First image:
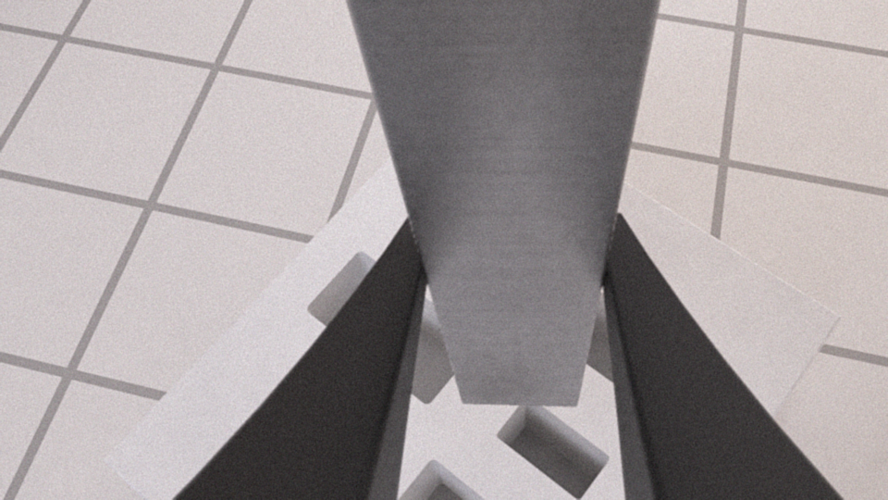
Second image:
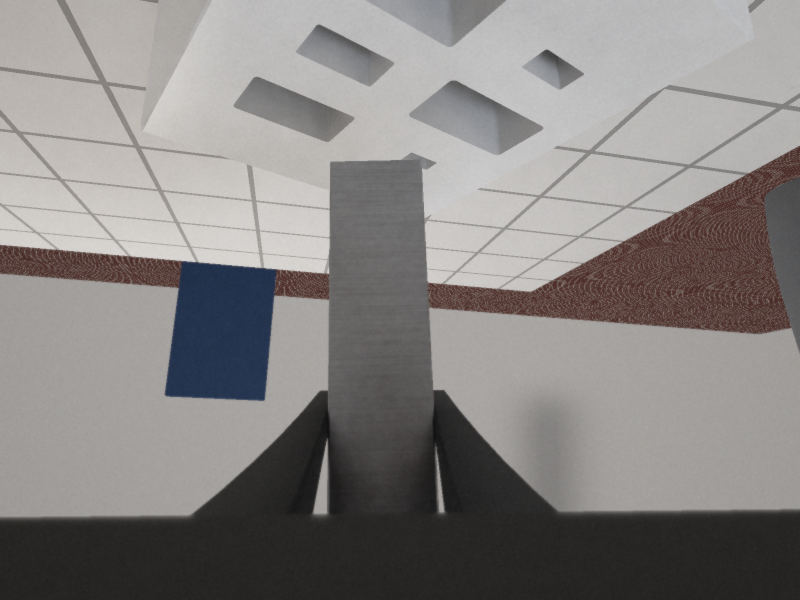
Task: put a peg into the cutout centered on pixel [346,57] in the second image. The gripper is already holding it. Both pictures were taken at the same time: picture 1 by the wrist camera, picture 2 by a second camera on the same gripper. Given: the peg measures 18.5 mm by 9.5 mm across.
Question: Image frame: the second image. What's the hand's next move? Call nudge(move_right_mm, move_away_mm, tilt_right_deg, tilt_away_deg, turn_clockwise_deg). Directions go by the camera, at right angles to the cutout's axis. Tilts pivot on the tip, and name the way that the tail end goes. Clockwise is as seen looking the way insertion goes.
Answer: nudge(-6.7, -5.1, -1, 2, 36)
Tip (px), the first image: (519, 376)
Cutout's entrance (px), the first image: (552, 446)
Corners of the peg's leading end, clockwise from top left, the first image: (463, 346), (577, 348), (578, 407), (461, 404)
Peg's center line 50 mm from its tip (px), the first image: (514, 249)
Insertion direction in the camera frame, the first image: [0.07, 0.43, 0.90]
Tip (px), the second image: (376, 173)
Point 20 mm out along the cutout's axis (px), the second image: (344, 140)
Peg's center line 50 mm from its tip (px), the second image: (381, 416)
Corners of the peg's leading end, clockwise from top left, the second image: (329, 161), (421, 159), (419, 183), (334, 185)
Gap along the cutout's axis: 24 mm
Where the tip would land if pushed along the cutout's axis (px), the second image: (376, 75)
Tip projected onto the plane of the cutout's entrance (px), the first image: (518, 415)

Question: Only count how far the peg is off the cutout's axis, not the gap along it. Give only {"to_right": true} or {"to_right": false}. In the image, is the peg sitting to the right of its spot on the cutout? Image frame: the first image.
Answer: {"to_right": false}

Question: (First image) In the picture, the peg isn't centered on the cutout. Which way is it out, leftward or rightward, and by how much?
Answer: Leftward, 6 mm

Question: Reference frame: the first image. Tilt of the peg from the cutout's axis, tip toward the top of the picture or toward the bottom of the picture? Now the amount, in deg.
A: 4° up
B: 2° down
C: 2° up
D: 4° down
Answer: C

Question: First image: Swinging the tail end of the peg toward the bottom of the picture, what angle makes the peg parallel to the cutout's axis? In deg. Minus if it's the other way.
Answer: -2
